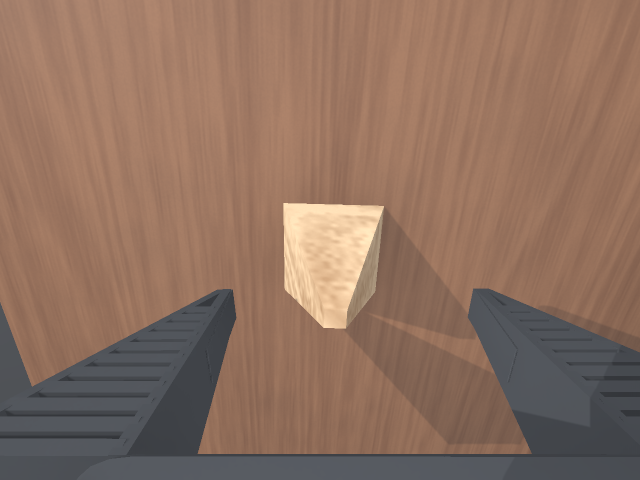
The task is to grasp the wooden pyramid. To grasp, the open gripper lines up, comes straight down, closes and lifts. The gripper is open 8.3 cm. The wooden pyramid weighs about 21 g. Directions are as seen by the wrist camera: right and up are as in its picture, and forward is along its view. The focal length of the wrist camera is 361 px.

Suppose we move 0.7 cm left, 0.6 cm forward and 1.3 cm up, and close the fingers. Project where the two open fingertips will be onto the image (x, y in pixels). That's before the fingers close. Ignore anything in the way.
(220, 264) and (445, 263)

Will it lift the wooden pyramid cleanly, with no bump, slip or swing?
Yes
